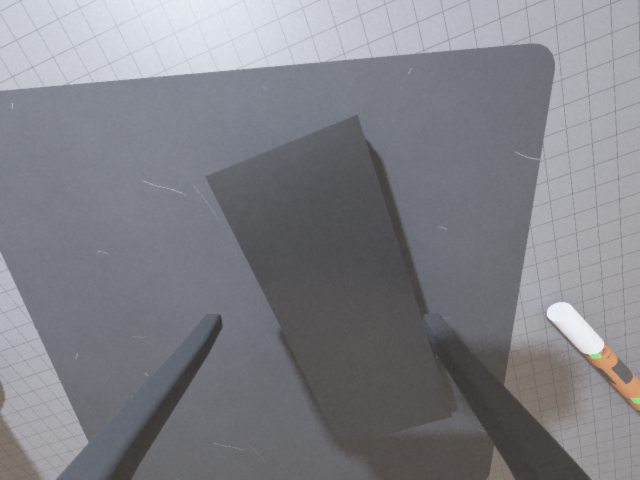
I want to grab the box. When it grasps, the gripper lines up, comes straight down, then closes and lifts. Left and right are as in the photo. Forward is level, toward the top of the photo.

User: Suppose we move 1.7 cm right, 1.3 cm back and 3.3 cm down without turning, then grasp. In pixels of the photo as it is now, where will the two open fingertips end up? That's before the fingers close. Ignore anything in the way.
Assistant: (268, 307) and (431, 307)

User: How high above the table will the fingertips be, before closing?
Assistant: 2.6 cm

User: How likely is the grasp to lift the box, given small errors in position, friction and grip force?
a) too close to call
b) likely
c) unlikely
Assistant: b
